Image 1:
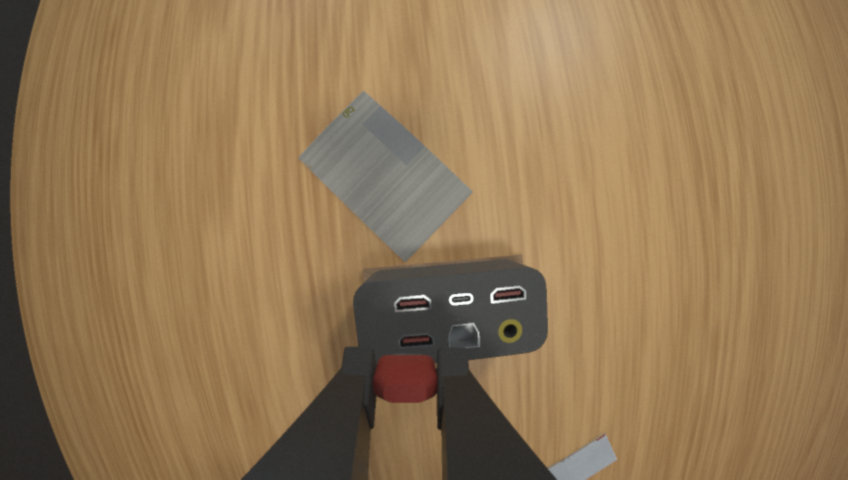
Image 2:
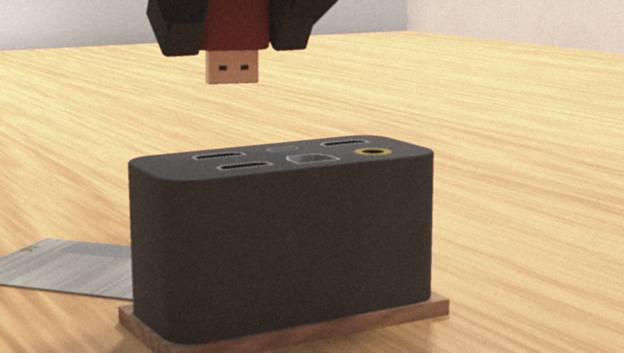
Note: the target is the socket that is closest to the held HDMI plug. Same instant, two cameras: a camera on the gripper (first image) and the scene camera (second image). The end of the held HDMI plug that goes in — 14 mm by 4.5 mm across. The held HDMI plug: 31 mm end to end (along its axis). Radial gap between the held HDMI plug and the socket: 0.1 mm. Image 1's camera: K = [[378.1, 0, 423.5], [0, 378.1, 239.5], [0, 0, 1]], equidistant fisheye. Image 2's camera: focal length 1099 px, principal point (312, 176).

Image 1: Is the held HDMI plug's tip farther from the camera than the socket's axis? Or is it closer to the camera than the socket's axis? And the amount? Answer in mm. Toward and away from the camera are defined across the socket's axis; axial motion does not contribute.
0.5 mm farther
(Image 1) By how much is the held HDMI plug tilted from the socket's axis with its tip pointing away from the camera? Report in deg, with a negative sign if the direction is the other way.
+0.2
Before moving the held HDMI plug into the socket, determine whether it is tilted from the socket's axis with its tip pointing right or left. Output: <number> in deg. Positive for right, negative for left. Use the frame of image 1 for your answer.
-1.1
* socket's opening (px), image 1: (416, 340)
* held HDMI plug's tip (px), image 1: (406, 358)
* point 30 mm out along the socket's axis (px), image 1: (415, 365)
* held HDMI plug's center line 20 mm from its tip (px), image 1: (405, 379)
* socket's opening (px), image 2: (243, 165)
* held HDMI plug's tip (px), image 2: (230, 82)
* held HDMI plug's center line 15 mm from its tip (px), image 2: (230, 26)
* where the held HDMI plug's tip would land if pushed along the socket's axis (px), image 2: (232, 166)
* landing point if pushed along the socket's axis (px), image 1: (408, 341)
